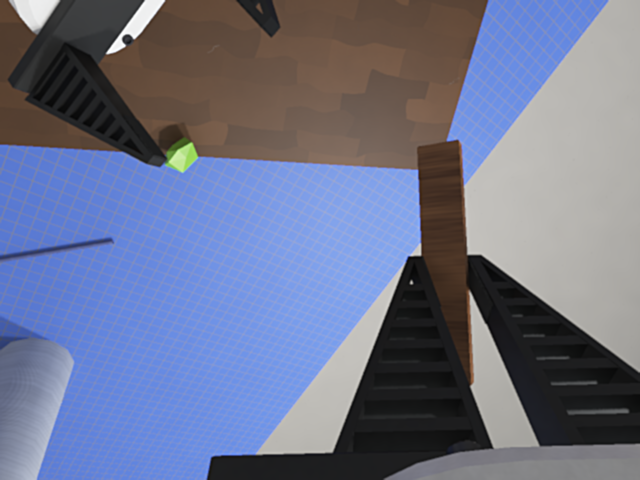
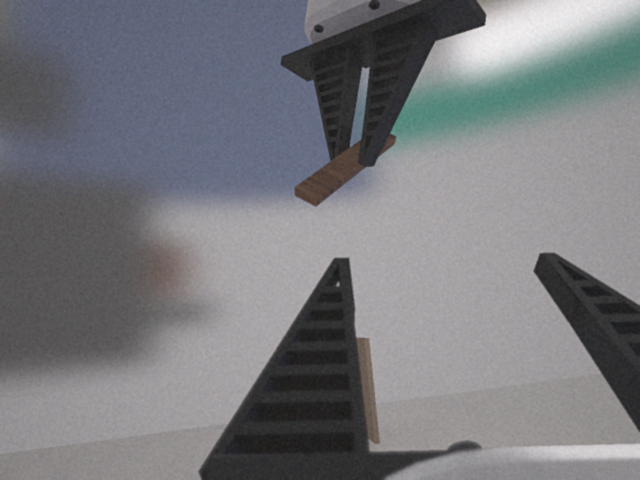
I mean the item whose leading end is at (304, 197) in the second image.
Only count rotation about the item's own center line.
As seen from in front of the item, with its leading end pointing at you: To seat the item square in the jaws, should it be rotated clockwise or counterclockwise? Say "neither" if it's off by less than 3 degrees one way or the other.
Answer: Counterclockwise
